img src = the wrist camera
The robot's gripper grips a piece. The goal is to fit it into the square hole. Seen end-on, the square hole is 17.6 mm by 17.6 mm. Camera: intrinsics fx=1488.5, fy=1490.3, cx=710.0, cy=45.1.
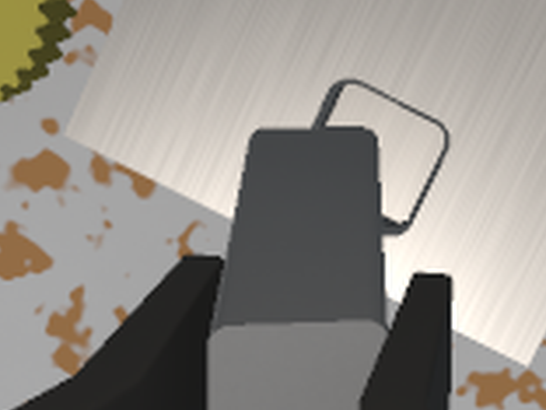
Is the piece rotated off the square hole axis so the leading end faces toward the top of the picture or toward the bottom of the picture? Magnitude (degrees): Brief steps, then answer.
Leading end at (314, 186)
50 mm back along its center line: (302, 357)
If it were straight, that would be at (164, 304)
The difference has a component of 58.8 px toward the bottom of the picture
At about 9.34 px/mm, that's 58.8 / 9.34 = 6.3 mm
Its rear end leans asin(6.3 / 50) = 7° that way, so its leading end points toward the top of the picture
Answer: 7° up
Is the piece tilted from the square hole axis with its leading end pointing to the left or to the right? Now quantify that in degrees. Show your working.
Leading end at (314, 186)
50 mm back along its center line: (302, 357)
If it were straight, that would be at (164, 304)
The difference has a component of 127.4 px to the right
At about 9.55 px/mm, that's 127.4 / 9.55 = 13.3 mm
Its rear end leans asin(13.3 / 50) = 15° that way, so its leading end points to the left
Answer: 15° left
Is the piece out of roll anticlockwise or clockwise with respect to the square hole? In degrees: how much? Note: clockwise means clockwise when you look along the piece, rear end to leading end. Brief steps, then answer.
Across its leading end, its midline runs from (248, 187) to (378, 185)
Matched to the square hole, that would run from (254, 163) to (372, 208)
So it's rolled about 24° anticlockwise
Answer: 24° anticlockwise
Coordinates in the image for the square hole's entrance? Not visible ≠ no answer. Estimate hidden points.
(370, 158)
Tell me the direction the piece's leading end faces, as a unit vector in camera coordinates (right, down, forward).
[-0.23, -0.27, 0.94]
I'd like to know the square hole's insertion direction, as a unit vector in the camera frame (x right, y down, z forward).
[0.04, -0.15, 0.99]
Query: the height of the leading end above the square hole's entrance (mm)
18.0
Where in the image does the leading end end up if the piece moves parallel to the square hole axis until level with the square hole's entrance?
(351, 157)
